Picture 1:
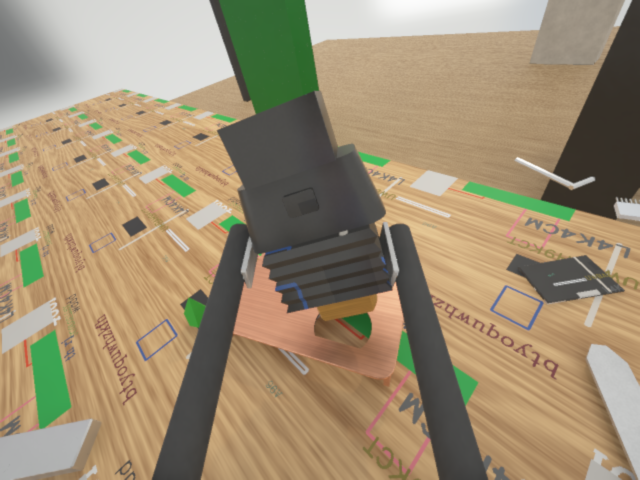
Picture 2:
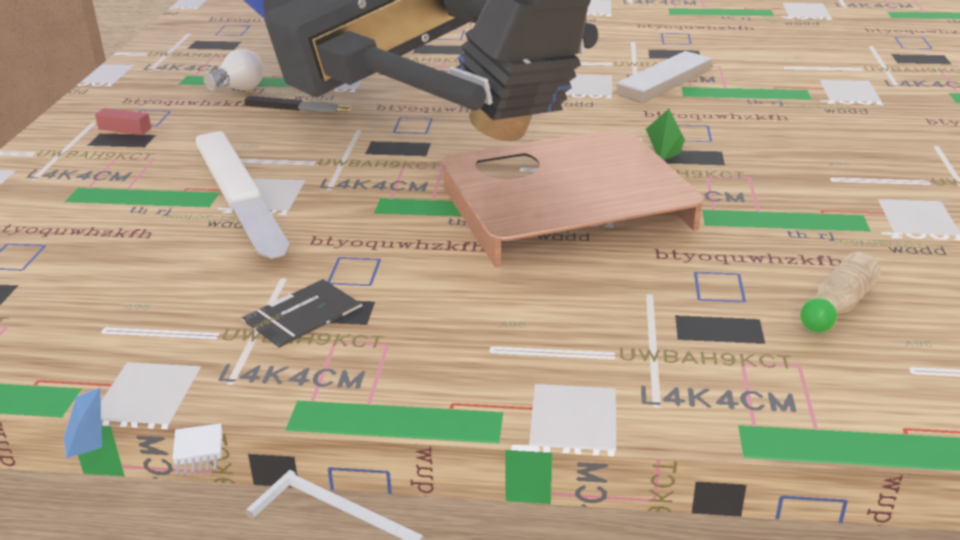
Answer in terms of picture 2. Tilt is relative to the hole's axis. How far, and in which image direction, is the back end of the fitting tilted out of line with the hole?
18° to the right

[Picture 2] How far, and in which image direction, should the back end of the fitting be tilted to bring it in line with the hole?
18° to the left

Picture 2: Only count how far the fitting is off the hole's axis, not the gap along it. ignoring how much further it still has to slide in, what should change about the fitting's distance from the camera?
make it farther

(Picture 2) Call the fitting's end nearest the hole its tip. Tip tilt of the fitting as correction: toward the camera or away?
As correction, the tip should be tilted 6° toward the camera.

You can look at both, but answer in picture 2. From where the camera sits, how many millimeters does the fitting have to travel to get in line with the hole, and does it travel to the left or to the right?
5.4 mm, to the right

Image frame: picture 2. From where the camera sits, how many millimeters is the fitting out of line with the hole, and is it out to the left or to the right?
5.4 mm, to the left

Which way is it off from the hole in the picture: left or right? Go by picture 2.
Left

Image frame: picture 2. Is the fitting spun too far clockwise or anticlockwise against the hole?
anticlockwise

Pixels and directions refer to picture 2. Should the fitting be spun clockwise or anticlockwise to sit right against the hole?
clockwise

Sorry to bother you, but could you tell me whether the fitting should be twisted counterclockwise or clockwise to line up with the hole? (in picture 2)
Clockwise
